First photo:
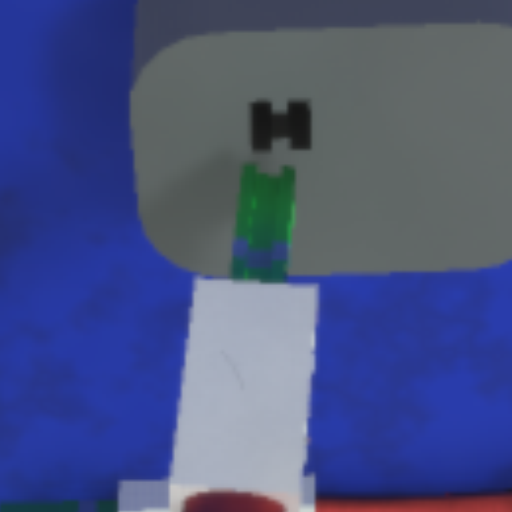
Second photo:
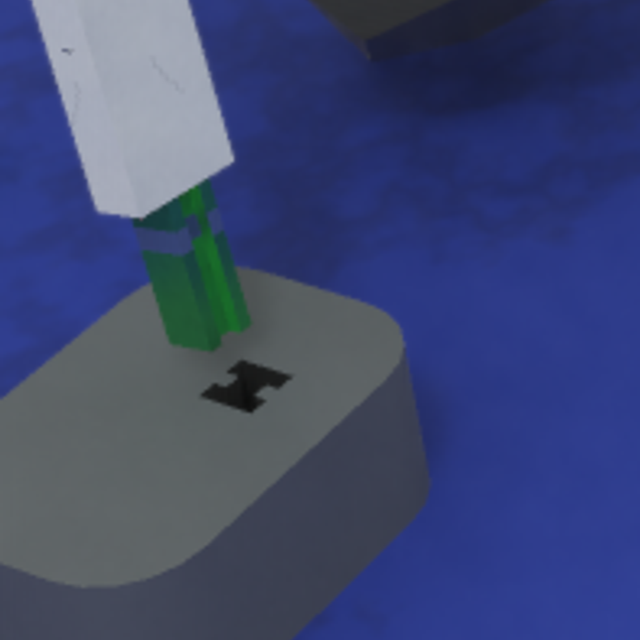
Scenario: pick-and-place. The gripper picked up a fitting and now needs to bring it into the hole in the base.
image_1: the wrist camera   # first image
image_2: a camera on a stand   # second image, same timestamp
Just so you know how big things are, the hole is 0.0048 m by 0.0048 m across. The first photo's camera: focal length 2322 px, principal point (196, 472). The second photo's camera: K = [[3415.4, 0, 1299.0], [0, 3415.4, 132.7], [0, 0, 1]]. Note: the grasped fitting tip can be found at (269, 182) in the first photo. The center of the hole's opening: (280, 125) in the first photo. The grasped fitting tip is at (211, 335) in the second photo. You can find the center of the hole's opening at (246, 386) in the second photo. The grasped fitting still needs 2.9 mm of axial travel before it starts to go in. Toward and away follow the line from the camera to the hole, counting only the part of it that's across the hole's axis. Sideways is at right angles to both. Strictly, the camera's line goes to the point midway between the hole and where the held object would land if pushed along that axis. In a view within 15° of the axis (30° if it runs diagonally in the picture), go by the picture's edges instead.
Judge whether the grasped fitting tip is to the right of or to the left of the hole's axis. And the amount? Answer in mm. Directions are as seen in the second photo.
left, 1.6 mm
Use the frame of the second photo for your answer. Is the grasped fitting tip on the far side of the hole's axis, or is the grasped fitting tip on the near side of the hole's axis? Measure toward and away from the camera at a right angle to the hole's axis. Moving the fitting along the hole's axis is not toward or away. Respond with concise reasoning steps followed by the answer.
The second photo: leading end at (211, 335), hole at (246, 386)
The first photo: leading end at (269, 182), hole at (280, 125)
Let g be the gap along the axis, d the offset away from the second photo's camera, and s the offset to the right in the second photo
s ≈ -1.6 mm
In the second photo it looks 4.2 mm out along the axis: 0.8 g + 0.6 d = 4.2
In the first photo it looks -1.0 mm across the axis (right is positive): -0.68 d - 0.73 s = -1.0
Solving: g = 2.9 mm, d = 3.2 mm
Answer: far side
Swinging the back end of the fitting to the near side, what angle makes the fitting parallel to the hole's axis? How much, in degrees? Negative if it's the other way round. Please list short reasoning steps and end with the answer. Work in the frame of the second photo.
If it were straight, the fitting would be seen about 54° from end-on
It's seen about 66° from end-on
Its back end leans 66 - 54 = 12° to the far side, so its leading end points to the near side
Answer: 12
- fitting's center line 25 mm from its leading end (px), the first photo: (242, 435)
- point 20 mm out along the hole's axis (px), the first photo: (283, 286)
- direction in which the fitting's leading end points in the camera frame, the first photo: [0.10, -0.81, 0.58]
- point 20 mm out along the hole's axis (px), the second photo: (195, 160)
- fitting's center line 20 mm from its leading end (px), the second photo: (136, 87)
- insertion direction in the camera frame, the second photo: [0.00, 0.83, 0.56]
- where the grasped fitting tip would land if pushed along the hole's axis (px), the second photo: (218, 366)
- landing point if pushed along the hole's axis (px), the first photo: (268, 161)
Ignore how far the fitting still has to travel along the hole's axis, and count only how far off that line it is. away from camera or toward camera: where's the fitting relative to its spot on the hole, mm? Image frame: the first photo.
away from camera, 3.4 mm
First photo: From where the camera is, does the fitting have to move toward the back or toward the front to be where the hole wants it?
front
